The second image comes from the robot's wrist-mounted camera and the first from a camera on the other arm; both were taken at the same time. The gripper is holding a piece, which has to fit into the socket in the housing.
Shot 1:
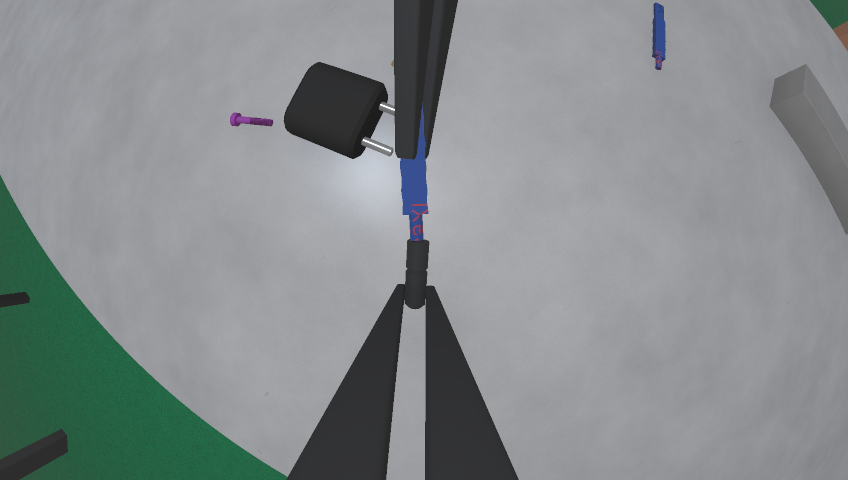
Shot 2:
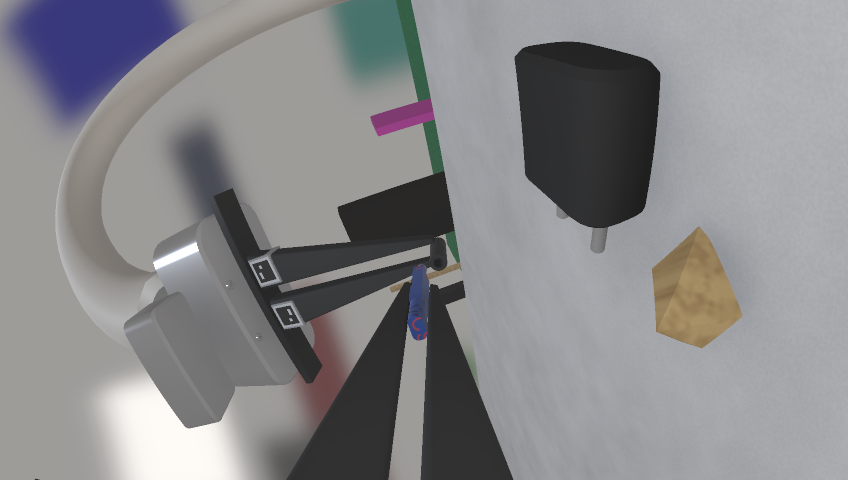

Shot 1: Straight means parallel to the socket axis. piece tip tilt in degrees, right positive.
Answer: 6

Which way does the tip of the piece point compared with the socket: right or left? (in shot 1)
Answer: Right

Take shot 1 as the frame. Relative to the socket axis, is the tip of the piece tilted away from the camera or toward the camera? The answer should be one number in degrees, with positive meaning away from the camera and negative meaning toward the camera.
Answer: -3

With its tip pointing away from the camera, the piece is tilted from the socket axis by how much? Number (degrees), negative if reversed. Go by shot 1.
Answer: -3

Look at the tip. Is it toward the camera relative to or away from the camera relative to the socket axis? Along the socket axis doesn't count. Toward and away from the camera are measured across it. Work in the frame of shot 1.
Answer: toward

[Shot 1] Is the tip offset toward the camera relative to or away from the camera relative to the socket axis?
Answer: toward
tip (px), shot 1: x=416, y=239
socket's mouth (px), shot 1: x=418, y=241
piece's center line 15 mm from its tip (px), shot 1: x=414, y=192
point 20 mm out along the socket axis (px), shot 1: x=421, y=181
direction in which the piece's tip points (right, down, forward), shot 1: [0.05, 0.98, 0.17]
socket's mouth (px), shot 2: x=438, y=262
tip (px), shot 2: x=421, y=268
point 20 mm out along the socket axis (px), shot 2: x=439, y=283
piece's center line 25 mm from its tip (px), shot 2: x=420, y=290
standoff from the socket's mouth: 2.1 mm
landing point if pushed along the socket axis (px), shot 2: x=421, y=267
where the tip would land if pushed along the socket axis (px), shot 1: x=416, y=246
